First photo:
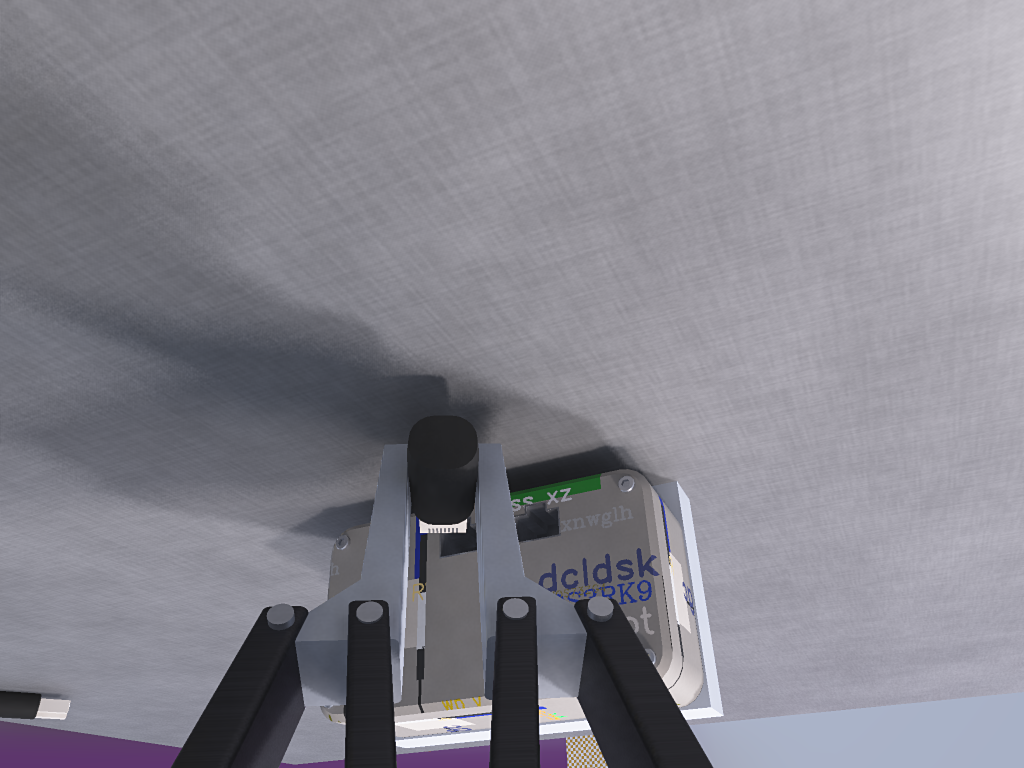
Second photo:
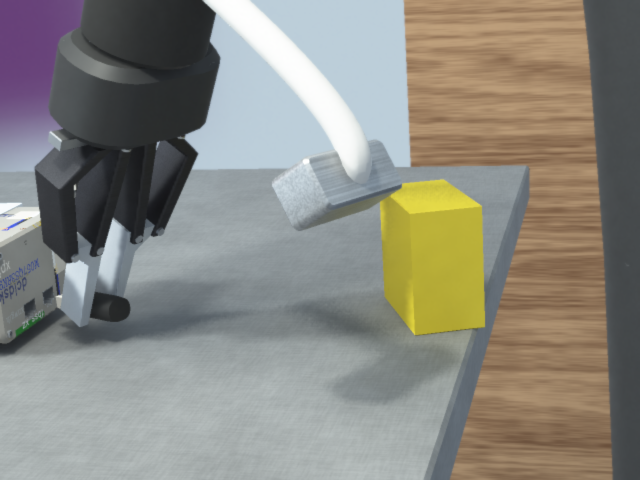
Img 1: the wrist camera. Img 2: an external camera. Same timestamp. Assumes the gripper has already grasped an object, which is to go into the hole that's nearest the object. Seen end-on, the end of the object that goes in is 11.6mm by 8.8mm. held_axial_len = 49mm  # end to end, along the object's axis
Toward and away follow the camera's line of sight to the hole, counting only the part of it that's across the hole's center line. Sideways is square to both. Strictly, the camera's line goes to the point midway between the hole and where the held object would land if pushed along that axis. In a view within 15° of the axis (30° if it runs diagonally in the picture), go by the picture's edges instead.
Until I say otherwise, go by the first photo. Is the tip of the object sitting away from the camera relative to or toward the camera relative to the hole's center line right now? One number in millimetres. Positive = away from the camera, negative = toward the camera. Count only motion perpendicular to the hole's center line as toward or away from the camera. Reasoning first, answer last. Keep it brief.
The first photo: tip at [443, 520], hole at [460, 540]
The second photo: tip at [64, 299], hole at [48, 295]
Let g be the gap along the axis, d the offset away from the first photo's camera, and s the offset downward in the first photo
s ≈ -1.6 mm
In the first photo it looks 6.6 mm out along the axis: 0.55 g + 0.83 d + 0.01 s = 6.6
In the second photo it looks 9.0 mm out along the axis: 0.89 g + 0.43 d + 0.16 s = 9.0
Solving: g = 9.6 mm, d = 1.6 mm
Final answer: 1.6
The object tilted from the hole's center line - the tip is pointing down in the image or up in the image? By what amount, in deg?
Down, 15°
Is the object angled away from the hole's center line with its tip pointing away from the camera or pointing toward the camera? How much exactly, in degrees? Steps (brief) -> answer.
Tip at [443, 520]
30 mm back along its center line: [443, 476]
If it were straight, that would be at [380, 477]
The difference has a component of 41.1 px toward the camera
At about 3.44 px/mm, that's 41.1 / 3.44 = 11.9 mm
Its rear end leans asin(11.9 / 30) = 23° that way, so its tip points away from the camera
Final answer: Away, 23°
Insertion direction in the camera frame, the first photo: [0.41, 0.46, 0.79]
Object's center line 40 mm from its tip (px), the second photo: [109, 307]
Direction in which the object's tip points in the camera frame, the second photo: [-0.74, -0.08, 0.67]
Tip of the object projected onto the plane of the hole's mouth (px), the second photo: [48, 298]
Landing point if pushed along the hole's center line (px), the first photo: [460, 532]
